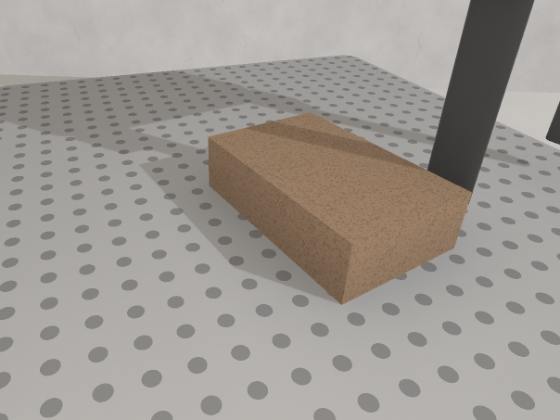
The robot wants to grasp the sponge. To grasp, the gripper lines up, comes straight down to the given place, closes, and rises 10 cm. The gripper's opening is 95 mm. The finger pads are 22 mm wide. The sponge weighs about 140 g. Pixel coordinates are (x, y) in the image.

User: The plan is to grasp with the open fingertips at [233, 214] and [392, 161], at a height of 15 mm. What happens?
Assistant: It's held firmly, and lifts cleanly.
